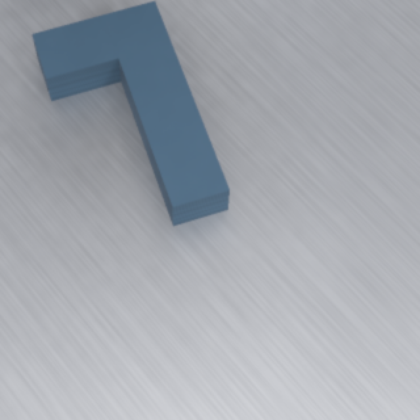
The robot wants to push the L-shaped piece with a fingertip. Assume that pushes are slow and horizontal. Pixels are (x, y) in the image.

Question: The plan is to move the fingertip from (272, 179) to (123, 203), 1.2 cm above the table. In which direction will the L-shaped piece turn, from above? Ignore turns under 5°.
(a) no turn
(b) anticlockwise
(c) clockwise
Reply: c
